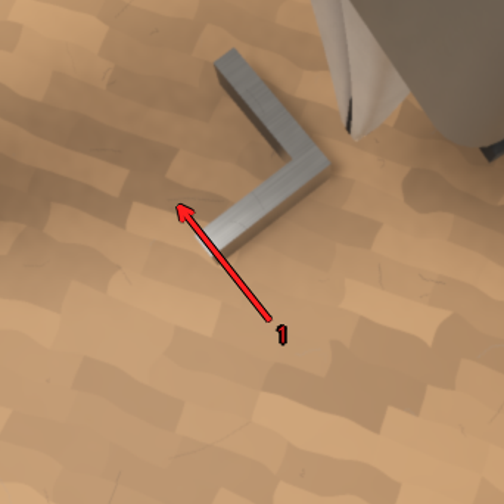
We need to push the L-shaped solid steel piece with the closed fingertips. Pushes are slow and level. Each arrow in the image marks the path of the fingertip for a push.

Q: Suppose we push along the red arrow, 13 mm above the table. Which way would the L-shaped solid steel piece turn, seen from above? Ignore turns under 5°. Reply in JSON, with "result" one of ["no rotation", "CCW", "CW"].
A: {"result": "CW"}
